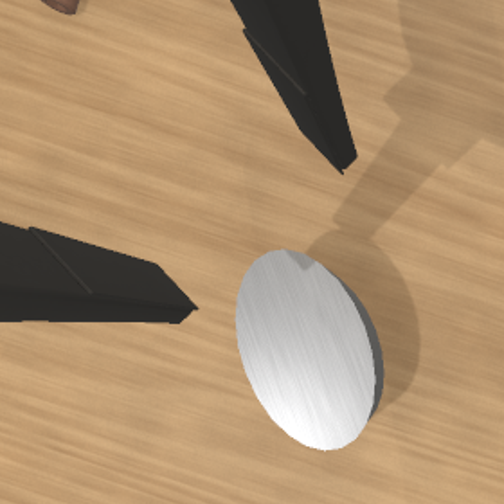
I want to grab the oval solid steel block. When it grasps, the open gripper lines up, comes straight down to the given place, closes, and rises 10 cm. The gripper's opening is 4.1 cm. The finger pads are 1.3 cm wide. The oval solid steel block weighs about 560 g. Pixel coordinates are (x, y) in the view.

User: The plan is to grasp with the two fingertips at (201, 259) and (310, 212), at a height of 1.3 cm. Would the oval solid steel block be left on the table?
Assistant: Yes
